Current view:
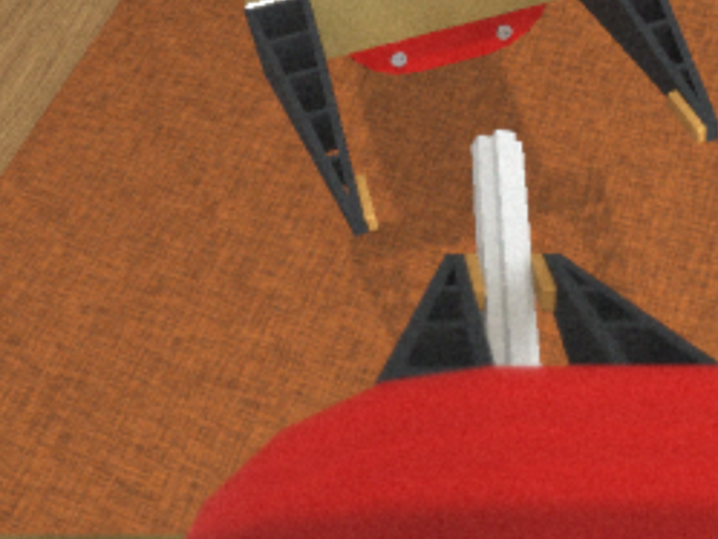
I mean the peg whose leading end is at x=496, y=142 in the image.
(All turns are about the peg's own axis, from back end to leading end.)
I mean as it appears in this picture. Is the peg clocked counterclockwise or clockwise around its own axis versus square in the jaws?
clockwise
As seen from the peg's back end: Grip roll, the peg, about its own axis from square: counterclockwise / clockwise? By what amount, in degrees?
16.6° clockwise
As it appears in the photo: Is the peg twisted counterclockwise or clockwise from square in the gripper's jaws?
clockwise
